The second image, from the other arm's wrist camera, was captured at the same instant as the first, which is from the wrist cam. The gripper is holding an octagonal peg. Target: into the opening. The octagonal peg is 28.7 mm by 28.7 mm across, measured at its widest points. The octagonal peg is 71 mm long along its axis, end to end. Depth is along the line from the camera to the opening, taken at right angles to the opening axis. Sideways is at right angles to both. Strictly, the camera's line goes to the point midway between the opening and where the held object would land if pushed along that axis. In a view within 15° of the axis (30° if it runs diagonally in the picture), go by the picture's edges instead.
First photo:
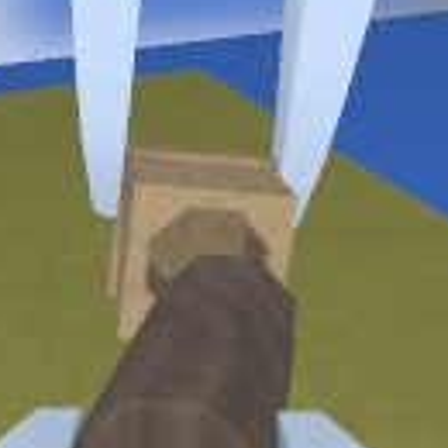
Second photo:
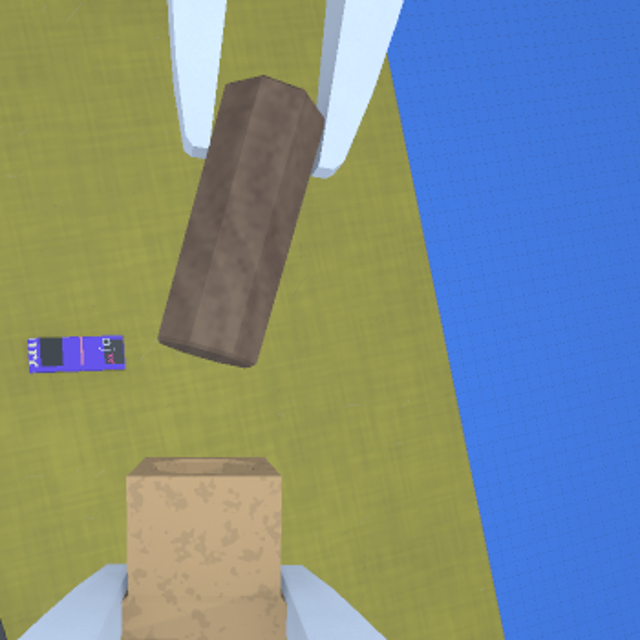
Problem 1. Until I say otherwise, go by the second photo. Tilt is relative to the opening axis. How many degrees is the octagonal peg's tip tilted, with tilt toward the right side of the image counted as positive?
-16°
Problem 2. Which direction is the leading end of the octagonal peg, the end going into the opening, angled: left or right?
left
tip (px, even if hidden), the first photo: (227, 318)
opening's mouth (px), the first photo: (207, 269)
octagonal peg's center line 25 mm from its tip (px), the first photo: (211, 366)
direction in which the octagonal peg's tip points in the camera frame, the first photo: [0.18, -0.21, 0.96]
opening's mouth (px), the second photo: (204, 465)
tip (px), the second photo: (204, 354)
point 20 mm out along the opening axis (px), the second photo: (204, 397)
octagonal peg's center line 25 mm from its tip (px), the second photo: (228, 270)
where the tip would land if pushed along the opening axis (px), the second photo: (204, 465)
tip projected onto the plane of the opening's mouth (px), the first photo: (207, 269)
